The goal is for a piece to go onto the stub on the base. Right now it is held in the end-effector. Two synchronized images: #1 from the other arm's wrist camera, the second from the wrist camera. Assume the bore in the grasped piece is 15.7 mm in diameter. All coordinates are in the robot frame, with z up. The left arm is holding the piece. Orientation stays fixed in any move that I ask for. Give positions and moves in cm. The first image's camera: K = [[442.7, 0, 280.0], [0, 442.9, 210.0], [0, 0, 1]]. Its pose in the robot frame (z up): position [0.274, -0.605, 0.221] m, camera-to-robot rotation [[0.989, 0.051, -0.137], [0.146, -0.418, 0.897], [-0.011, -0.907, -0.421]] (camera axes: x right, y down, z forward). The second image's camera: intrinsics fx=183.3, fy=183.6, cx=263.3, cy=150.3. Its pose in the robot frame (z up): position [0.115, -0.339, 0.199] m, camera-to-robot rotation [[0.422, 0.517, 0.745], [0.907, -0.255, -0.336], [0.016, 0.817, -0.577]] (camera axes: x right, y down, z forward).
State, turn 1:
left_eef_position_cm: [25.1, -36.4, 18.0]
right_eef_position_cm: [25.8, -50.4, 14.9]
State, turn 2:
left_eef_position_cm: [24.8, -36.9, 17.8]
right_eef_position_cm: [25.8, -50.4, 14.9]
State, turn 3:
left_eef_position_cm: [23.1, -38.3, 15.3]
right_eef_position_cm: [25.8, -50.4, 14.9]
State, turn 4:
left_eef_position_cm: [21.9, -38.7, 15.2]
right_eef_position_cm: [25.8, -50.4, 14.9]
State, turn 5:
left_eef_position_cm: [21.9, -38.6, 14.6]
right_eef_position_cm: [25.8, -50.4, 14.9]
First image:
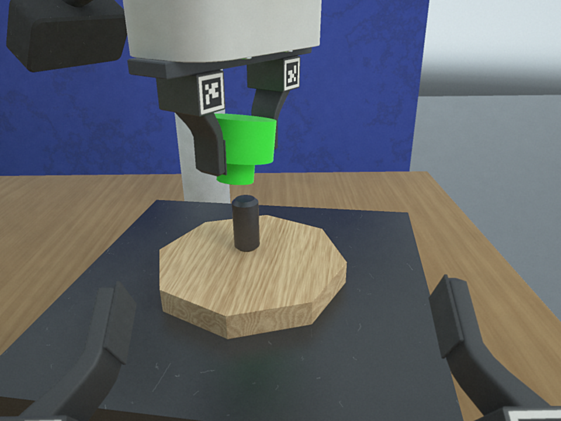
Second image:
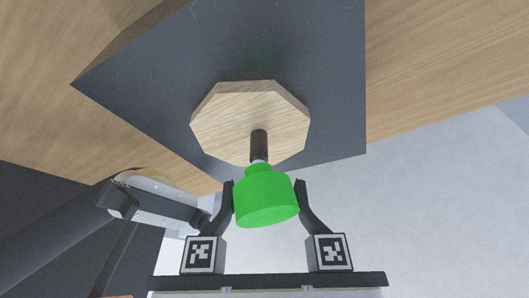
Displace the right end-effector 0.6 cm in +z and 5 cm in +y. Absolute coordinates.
[25.8, -45.4, 15.5]
